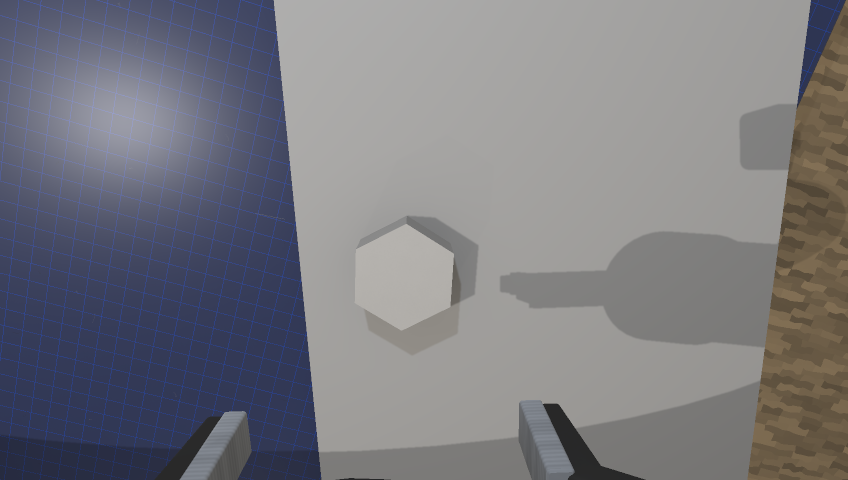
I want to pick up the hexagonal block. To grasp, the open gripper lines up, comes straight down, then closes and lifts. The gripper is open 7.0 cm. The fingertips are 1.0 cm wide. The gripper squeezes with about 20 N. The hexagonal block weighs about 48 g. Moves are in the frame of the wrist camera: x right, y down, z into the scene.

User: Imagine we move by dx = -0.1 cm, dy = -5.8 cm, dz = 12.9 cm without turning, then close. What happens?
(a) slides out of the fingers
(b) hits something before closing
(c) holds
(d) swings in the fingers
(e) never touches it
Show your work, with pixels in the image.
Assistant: Open fingertips: [336, 223] and [468, 219]
Their height above the table: 1.4 cm
Way in: clear.
The fingers overlap it by 1.0 cm from their tips.
They meet a corner or a slope.
That's too steep for friction to hold.
Answer: a

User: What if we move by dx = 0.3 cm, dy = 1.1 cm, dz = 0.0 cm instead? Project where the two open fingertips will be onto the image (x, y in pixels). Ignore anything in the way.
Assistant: [261, 472] and [529, 461]

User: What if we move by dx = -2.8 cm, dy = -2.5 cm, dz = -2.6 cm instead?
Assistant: [64, 360] and [406, 348]

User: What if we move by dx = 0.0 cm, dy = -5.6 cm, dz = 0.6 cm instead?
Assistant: [258, 217] and [513, 209]
